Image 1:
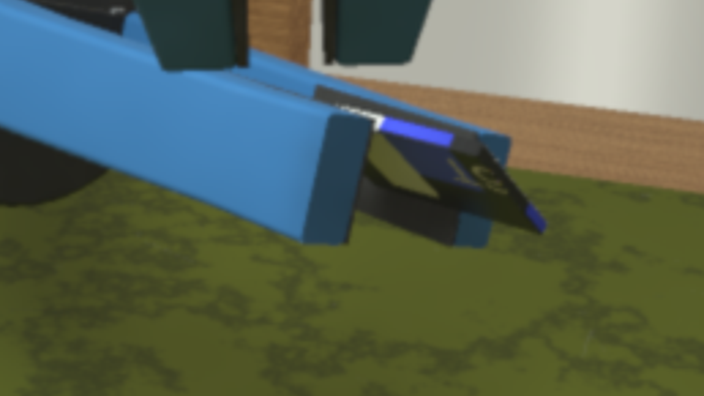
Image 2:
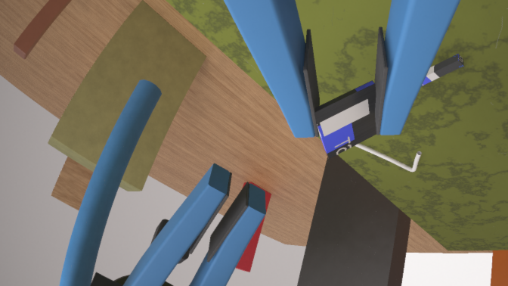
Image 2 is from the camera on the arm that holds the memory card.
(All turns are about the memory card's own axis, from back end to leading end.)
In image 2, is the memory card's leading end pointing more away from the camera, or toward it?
Away
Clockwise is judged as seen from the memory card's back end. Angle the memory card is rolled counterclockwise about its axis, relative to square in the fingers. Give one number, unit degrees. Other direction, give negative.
26.6
